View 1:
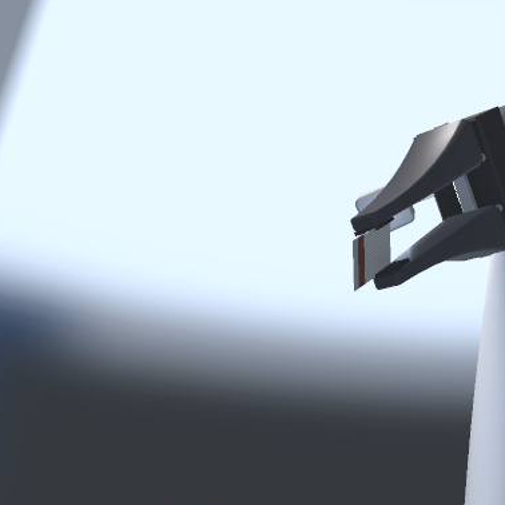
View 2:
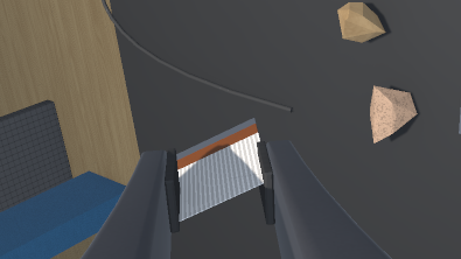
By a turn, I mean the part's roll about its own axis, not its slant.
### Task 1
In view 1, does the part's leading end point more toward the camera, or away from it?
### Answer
Toward
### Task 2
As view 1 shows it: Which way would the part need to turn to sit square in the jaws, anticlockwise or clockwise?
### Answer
Anticlockwise
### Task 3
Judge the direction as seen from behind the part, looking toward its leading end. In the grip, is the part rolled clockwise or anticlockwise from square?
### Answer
Anticlockwise
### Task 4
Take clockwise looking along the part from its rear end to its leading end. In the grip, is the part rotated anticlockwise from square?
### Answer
Yes
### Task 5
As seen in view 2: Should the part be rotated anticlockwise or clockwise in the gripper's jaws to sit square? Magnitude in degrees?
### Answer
Clockwise, 23°
